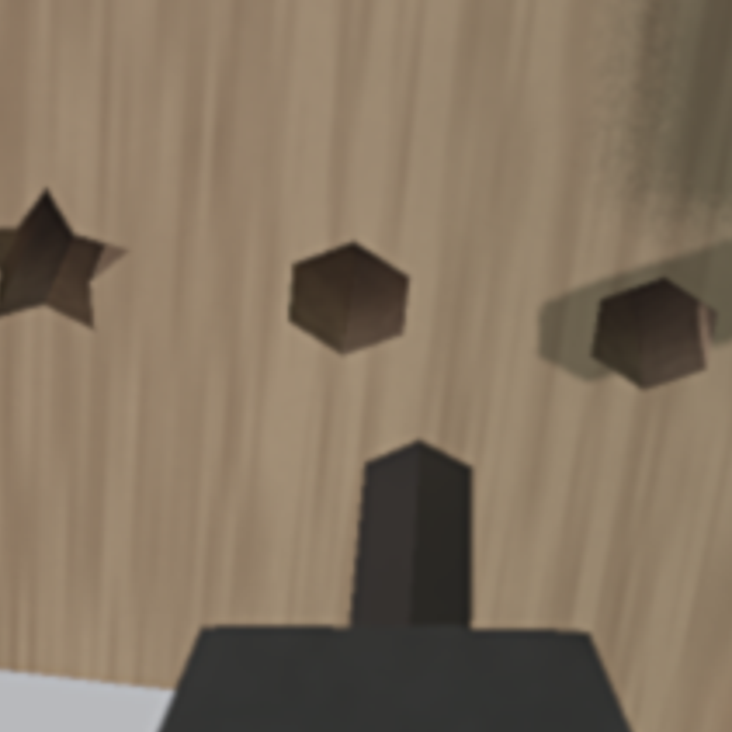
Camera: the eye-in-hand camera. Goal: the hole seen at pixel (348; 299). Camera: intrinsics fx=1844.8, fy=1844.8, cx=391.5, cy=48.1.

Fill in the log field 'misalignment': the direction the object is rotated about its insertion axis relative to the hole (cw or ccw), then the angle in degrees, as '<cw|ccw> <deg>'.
ccw 4.5
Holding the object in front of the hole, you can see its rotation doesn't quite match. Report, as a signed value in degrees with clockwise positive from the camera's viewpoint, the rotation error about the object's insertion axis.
-4.5 degrees
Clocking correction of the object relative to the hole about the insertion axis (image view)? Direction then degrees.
CW 4.5 deg
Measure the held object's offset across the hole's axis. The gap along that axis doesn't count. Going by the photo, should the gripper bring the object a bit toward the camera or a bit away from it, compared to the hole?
A bit toward the camera, 5 mm.
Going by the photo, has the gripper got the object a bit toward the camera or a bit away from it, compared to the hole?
A bit away from the camera, 5 mm.
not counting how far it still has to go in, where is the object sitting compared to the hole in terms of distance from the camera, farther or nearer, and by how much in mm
farther, 5 mm
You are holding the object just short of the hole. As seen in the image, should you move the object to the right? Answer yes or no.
No
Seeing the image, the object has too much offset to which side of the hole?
The right
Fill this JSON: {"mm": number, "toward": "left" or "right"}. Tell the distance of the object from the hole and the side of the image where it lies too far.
{"mm": 5, "toward": "right"}
